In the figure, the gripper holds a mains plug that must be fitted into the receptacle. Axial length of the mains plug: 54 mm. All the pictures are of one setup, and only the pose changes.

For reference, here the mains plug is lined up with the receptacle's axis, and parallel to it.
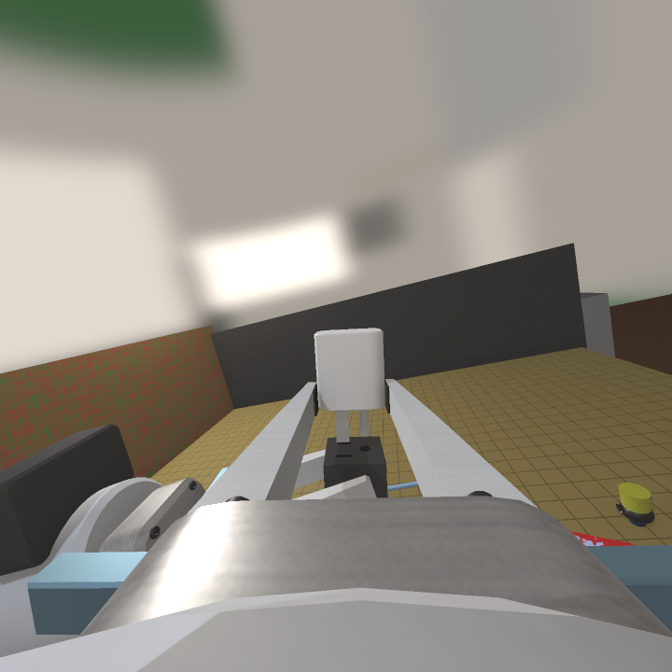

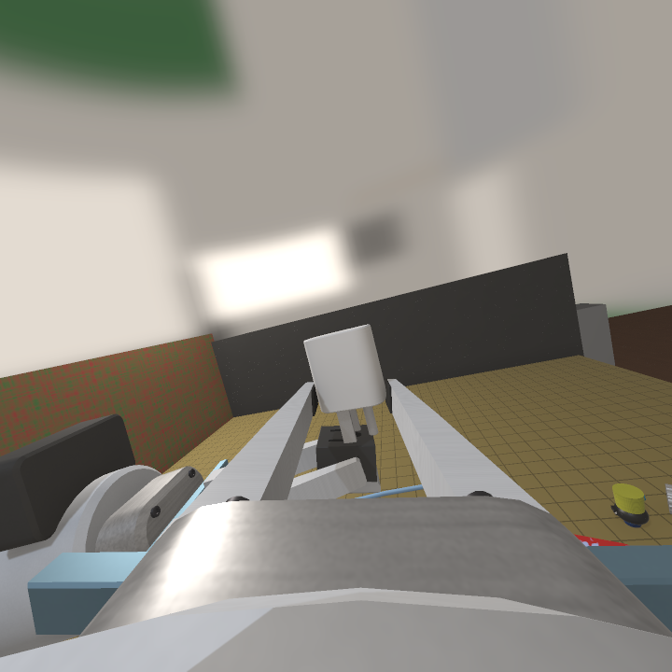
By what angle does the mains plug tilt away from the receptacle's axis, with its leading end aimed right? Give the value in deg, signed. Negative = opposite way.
11

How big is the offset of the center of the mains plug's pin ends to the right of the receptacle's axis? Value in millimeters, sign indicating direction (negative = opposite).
9

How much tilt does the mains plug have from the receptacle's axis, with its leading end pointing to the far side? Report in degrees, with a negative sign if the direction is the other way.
0

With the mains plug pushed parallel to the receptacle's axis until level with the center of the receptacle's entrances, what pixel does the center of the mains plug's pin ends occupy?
(363, 441)

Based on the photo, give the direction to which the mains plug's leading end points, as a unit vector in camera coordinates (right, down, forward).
[0.24, 0.97, 0.04]

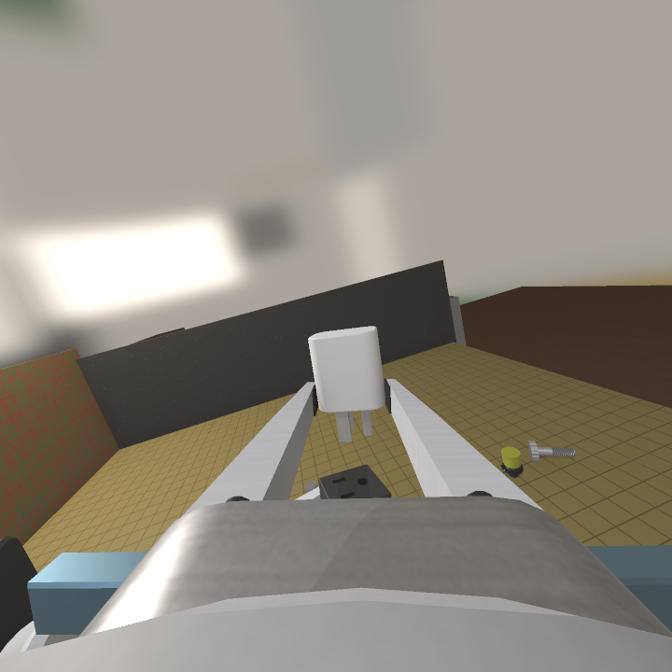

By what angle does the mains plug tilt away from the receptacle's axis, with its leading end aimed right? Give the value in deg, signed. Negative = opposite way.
3

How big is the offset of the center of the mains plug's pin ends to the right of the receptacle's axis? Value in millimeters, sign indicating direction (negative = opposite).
5

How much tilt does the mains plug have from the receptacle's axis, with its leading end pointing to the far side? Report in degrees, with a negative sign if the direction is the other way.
1

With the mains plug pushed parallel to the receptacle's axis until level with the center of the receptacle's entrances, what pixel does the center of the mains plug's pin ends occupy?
(361, 481)

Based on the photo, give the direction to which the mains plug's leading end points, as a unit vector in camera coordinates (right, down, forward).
[0.14, 0.98, 0.13]

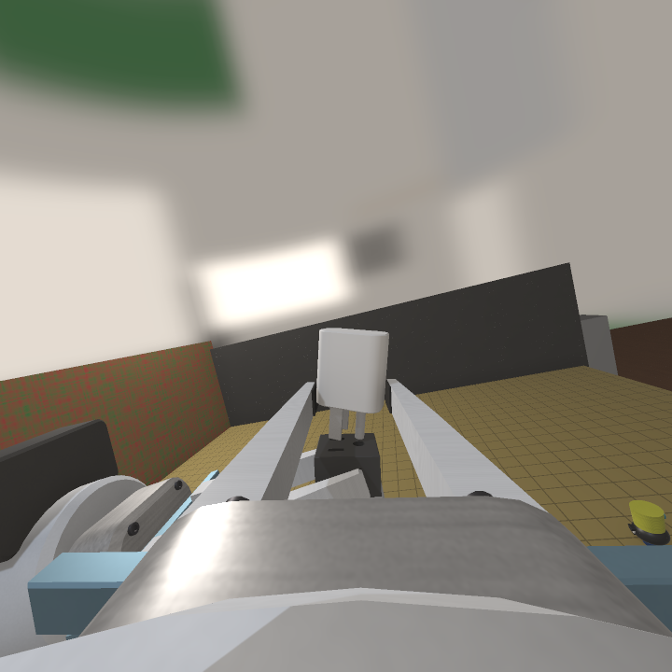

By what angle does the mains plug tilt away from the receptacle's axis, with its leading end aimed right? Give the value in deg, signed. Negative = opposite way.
-6

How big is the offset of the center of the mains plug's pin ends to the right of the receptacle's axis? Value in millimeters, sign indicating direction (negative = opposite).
1

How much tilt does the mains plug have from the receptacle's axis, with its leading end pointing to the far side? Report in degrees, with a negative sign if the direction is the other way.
4

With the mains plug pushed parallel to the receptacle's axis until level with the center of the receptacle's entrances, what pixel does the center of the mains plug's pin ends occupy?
(348, 439)

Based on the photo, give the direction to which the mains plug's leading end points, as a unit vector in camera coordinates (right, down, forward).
[-0.05, 0.99, 0.10]

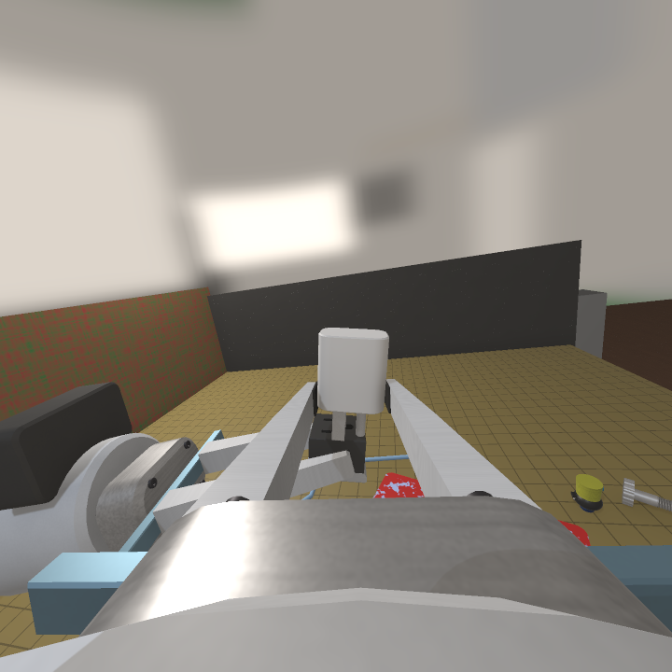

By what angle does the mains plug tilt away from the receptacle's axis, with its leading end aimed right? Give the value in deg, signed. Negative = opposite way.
0

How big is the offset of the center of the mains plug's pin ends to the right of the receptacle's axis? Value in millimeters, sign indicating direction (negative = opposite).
6

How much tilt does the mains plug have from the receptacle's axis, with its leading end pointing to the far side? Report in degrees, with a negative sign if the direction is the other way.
0

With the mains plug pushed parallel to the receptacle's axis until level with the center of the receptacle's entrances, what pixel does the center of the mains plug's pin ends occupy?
(348, 437)

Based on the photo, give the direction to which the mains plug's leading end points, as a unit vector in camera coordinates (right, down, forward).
[-0.04, 0.98, 0.21]

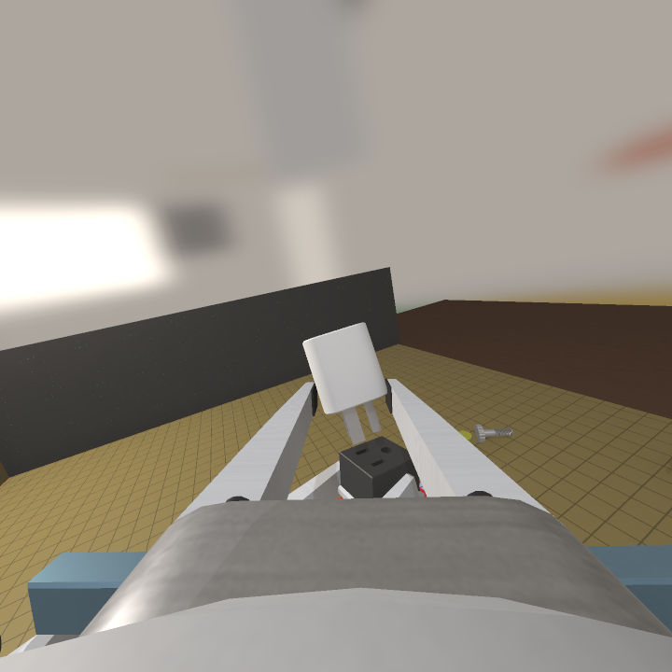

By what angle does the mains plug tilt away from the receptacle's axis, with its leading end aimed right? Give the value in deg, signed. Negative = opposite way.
16

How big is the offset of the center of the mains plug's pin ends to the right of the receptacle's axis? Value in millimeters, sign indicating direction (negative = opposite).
-5

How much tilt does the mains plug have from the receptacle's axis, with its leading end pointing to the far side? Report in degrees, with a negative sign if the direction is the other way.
-7

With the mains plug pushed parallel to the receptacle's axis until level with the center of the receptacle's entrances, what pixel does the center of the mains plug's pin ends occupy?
(367, 455)

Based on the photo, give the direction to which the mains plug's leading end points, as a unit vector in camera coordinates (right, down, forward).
[0.31, 0.95, -0.06]

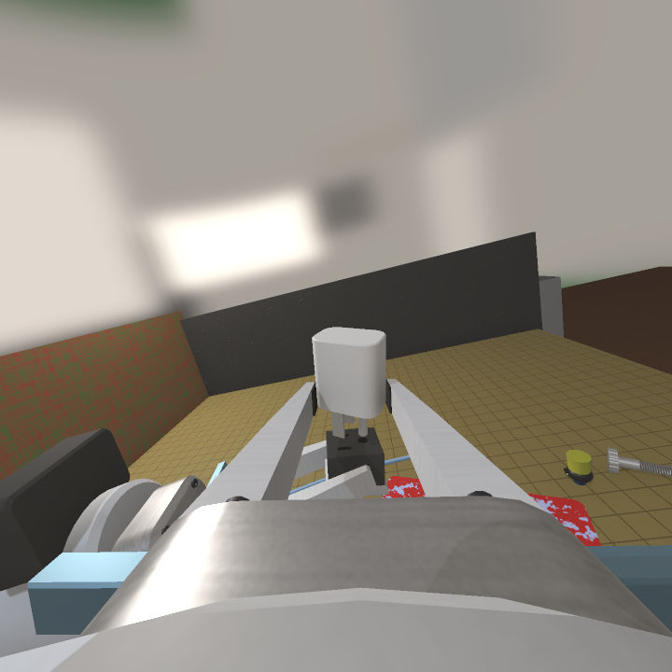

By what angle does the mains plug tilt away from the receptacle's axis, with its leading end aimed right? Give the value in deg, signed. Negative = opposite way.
0

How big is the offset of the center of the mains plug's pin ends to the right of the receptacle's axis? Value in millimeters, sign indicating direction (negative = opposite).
0

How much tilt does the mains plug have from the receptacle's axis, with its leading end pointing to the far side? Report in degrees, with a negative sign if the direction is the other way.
8

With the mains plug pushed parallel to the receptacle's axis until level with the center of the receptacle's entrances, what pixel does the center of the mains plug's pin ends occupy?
(353, 447)

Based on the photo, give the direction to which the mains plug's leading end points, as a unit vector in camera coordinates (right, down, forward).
[0.05, 0.95, 0.31]

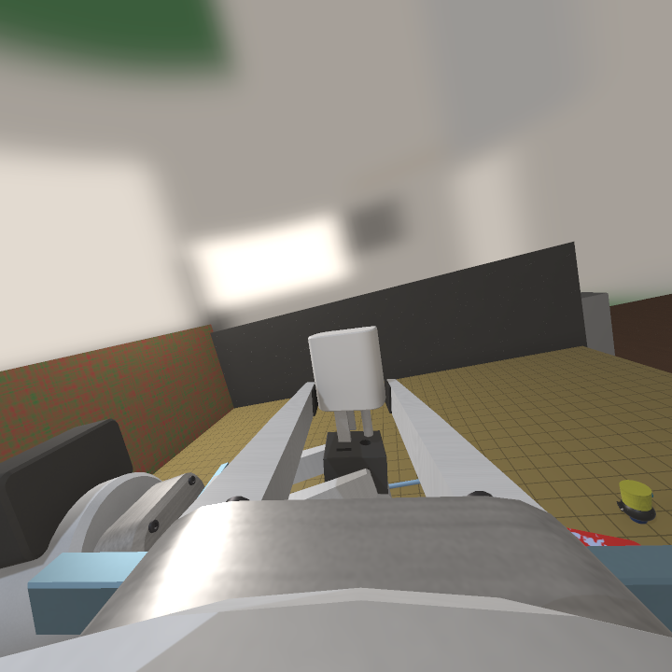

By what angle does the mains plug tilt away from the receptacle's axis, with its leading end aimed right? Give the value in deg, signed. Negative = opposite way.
5

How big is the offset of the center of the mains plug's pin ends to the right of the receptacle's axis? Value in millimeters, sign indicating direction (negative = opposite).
2

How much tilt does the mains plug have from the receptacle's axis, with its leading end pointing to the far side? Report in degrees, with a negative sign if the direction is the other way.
0

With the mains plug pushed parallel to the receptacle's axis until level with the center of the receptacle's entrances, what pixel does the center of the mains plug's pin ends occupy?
(357, 442)

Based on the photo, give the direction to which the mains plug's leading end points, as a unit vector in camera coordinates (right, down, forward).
[0.14, 0.98, 0.10]
